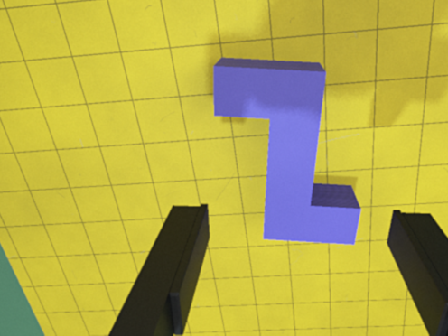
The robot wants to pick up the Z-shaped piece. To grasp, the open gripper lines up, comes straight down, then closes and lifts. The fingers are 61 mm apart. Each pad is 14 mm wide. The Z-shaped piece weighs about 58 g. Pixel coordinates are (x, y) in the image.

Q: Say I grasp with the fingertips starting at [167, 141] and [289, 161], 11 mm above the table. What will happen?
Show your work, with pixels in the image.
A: Way in: a finger hits the Z-shaped piece at [291, 183].
Answer: A finger hits the Z-shaped piece on the way in.
